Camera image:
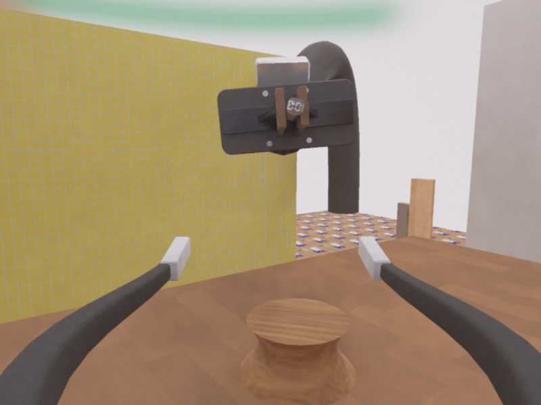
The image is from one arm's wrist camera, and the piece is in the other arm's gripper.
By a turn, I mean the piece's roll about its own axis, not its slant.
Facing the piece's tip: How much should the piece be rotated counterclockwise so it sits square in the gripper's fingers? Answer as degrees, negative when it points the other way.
17
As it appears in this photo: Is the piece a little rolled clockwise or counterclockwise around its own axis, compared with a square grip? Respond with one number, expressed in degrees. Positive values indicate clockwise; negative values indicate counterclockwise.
17
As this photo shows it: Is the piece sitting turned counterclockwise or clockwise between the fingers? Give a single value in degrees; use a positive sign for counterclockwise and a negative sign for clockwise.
-17
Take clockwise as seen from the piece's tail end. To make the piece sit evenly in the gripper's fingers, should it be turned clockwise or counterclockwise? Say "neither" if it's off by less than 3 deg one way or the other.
clockwise
